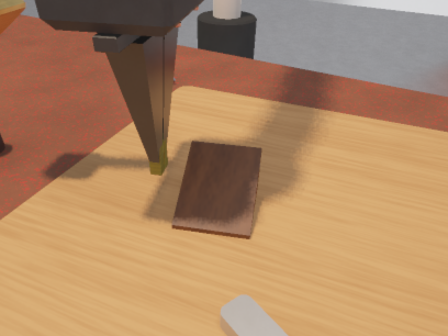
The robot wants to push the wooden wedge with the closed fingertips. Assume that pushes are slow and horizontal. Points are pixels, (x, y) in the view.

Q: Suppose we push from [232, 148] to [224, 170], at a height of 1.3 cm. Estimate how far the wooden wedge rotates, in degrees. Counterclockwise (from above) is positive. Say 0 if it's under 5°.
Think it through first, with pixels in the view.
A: In the view, it goes mostly down.
The center of mass is at [220, 185]. Projected to the push's height, it's at [220, 180].
The push's line passes through the center of mass.
Pushing down, through the center of mass, slides it with almost no turn.
Answer: 0
